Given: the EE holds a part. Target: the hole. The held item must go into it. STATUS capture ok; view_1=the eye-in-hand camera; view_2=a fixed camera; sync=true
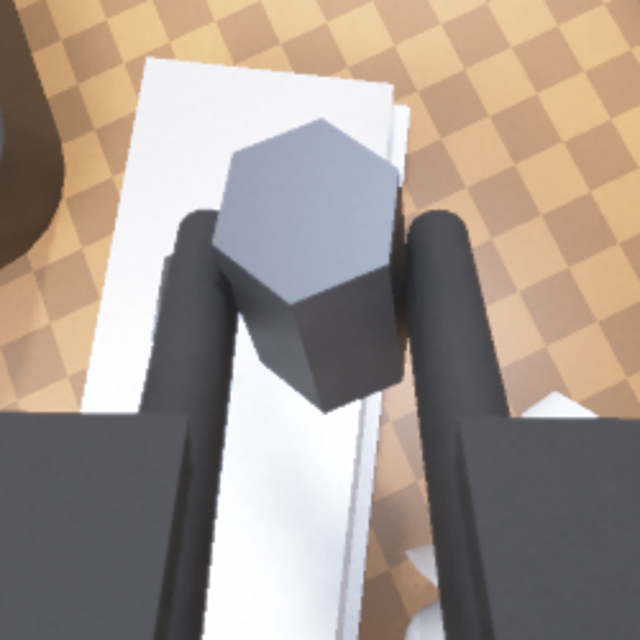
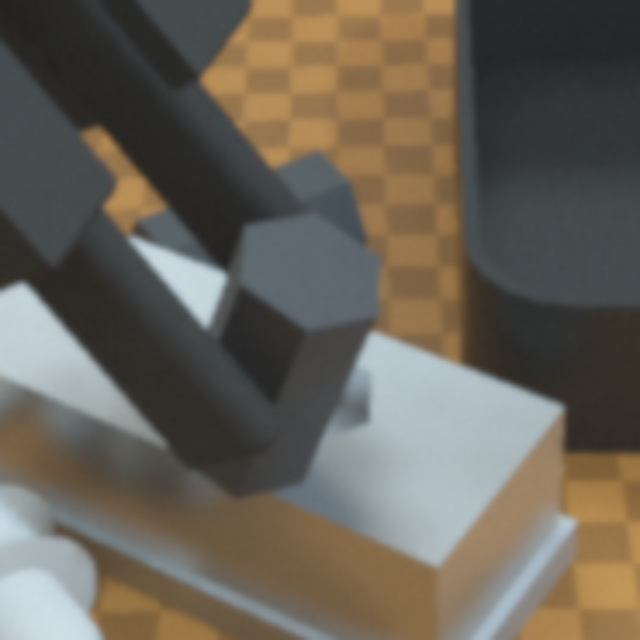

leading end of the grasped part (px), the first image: (336, 330)
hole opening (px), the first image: (224, 307)
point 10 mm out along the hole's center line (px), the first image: (212, 304)
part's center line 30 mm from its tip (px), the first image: (313, 233)
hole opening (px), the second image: (305, 395)
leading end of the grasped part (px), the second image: (241, 440)
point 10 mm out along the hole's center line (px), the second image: (304, 345)
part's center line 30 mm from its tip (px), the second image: (297, 304)
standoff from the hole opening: 4 mm
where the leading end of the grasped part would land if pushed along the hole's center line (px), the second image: (242, 458)
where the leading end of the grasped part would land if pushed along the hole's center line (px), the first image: (338, 330)
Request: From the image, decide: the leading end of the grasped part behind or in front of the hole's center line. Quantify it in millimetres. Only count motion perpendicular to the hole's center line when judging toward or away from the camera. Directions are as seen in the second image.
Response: in front, 13 mm
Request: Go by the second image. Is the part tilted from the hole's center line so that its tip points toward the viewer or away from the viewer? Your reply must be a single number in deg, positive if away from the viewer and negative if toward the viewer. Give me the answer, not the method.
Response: 7.7
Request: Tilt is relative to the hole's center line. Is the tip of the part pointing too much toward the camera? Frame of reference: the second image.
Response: No
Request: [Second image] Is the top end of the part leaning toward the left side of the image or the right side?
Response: Right side
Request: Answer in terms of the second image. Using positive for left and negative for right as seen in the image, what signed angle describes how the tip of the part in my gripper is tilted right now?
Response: 17.1°
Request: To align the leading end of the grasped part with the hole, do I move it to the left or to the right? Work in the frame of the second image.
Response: right
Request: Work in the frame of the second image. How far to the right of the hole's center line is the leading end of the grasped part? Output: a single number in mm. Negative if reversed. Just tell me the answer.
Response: -10
